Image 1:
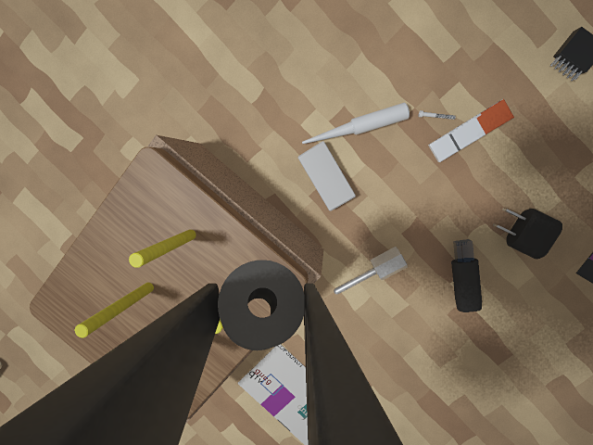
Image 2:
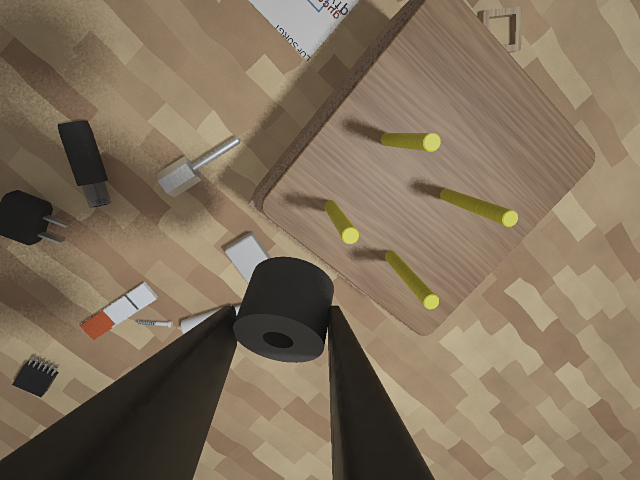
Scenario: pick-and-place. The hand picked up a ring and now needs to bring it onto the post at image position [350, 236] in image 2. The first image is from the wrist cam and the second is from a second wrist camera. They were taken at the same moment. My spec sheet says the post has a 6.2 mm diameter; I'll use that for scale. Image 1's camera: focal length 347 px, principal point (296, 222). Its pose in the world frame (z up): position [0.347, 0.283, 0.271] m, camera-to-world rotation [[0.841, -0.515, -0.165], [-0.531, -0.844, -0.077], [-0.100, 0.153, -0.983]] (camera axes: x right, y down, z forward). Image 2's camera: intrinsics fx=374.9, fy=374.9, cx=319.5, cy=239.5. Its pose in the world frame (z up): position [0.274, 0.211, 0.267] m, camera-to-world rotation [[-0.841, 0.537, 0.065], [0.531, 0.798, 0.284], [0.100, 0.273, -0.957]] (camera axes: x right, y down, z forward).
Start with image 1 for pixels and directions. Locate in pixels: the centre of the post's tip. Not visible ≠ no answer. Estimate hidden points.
(214, 327)
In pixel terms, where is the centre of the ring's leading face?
(258, 311)
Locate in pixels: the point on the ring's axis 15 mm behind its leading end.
(261, 305)
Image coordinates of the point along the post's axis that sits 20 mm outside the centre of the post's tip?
(195, 352)
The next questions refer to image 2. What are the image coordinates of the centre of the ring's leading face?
(293, 283)
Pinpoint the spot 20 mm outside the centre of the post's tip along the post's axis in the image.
(362, 253)
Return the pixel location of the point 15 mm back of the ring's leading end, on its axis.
(282, 322)
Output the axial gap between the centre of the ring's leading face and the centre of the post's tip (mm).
11.4
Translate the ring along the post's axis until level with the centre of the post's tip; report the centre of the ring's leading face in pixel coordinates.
(292, 271)
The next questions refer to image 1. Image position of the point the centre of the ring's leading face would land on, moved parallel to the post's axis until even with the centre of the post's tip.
(264, 299)
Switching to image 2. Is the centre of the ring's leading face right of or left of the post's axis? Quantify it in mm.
23.8 mm left
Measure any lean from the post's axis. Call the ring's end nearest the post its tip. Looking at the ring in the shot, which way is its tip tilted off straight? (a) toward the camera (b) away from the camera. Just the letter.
a
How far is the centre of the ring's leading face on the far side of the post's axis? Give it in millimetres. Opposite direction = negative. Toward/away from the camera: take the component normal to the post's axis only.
+5.8
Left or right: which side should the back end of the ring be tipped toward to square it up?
Right
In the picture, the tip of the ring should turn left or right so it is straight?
left
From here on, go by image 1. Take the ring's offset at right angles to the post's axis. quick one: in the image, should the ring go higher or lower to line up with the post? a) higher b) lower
b
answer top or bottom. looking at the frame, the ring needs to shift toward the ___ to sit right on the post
bottom
